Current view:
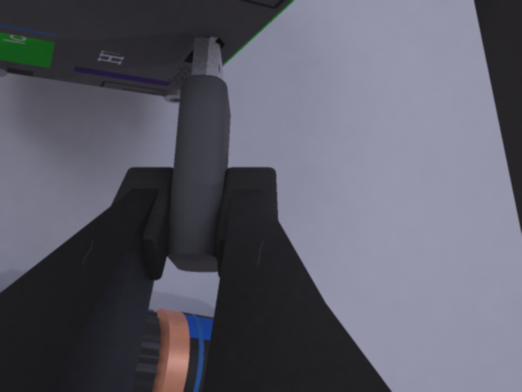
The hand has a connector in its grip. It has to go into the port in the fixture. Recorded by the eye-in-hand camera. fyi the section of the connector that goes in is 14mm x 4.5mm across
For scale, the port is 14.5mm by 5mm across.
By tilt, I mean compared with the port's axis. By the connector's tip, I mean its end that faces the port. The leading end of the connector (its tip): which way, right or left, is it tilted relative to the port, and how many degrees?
Right, 2°
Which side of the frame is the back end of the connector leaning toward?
Left
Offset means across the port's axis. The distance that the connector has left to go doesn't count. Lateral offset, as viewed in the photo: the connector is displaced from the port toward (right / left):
Right
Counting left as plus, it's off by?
-1.1 mm
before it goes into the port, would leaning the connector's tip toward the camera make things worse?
no
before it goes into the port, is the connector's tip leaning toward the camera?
no
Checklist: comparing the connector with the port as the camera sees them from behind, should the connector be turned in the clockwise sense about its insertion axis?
Yes
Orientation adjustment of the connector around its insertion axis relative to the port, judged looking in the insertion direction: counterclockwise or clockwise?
clockwise
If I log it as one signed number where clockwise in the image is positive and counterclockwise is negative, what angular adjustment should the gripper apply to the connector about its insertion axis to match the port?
26°
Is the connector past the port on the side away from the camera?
No
